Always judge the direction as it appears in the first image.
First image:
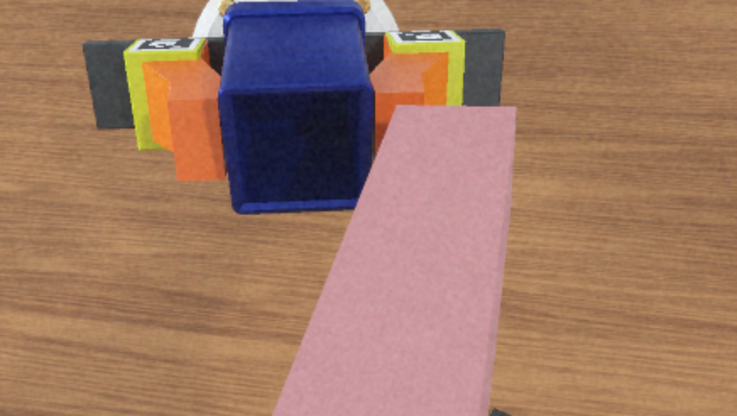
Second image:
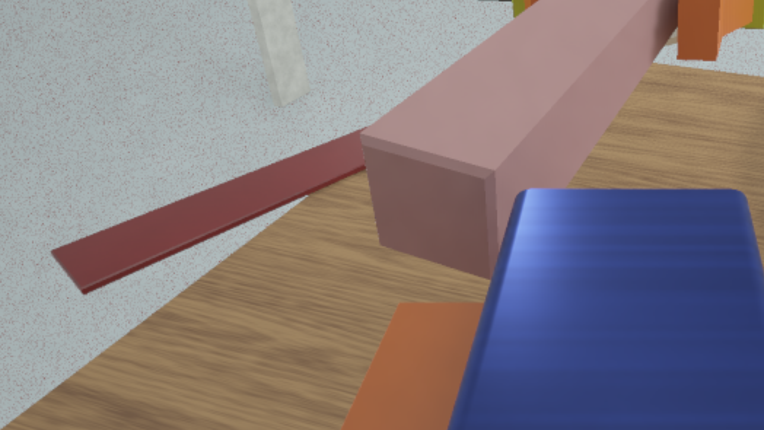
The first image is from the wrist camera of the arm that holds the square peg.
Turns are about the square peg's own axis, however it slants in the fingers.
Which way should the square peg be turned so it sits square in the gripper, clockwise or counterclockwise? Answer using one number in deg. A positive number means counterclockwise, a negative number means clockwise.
-5

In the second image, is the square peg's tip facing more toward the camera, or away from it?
toward
